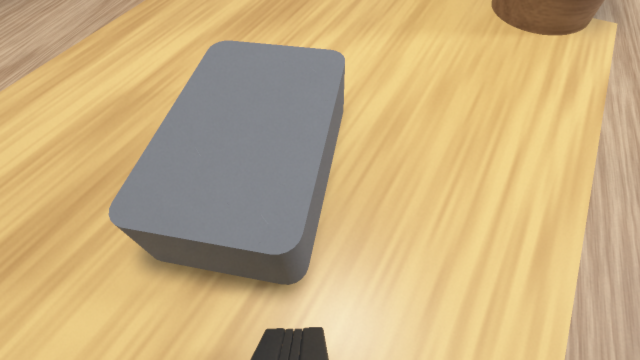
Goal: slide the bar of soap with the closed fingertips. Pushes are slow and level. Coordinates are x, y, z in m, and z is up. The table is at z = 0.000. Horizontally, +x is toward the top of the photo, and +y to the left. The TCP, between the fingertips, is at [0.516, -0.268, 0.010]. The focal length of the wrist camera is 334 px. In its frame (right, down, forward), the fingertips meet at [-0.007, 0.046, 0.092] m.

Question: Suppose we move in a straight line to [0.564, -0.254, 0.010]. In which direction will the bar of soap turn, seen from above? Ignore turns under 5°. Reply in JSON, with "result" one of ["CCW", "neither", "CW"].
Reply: {"result": "neither"}
